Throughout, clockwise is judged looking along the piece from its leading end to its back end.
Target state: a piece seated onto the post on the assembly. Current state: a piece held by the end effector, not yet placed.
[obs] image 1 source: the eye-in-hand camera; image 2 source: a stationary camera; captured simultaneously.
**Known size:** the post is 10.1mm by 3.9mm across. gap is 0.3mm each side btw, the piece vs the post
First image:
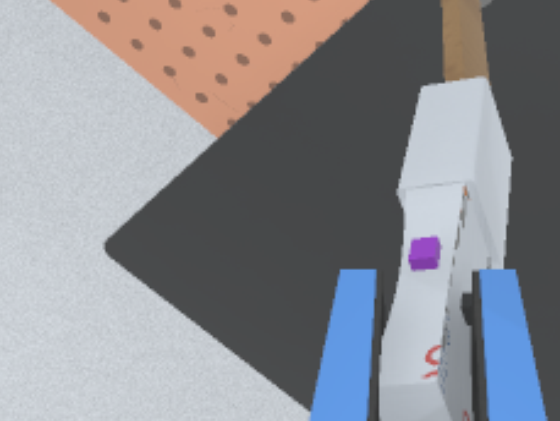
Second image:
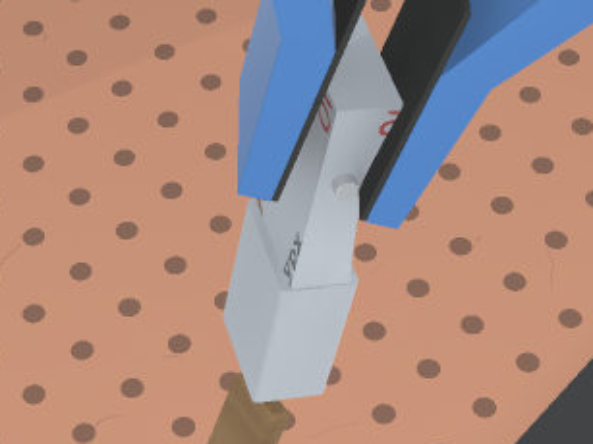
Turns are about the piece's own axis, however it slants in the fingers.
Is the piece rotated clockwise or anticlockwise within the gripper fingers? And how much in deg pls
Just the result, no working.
16.1 deg clockwise
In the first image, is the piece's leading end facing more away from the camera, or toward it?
away
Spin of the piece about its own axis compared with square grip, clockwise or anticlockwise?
clockwise
